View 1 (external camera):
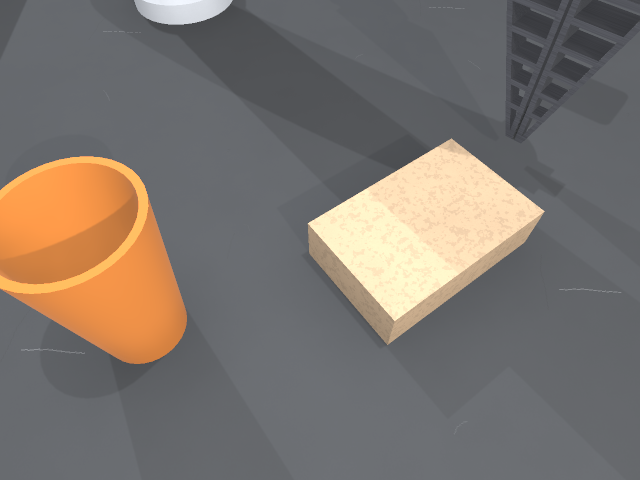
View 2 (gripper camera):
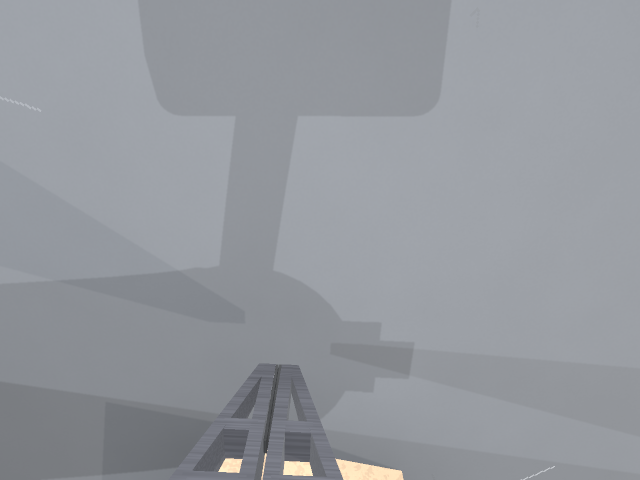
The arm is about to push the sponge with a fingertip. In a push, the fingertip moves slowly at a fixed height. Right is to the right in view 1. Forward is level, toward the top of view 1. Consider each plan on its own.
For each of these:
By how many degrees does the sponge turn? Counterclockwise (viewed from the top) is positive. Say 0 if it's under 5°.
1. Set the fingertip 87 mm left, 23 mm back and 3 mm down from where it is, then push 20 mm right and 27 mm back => -15
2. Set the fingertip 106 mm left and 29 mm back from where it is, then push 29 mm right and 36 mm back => 0
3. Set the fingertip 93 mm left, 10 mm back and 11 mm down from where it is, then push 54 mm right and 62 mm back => -45
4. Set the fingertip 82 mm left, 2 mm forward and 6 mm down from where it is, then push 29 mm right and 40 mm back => -18
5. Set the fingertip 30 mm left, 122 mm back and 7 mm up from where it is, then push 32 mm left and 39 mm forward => 0
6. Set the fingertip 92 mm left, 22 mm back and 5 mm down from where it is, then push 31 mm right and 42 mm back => -22
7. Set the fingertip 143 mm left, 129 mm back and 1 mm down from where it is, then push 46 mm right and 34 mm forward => 0
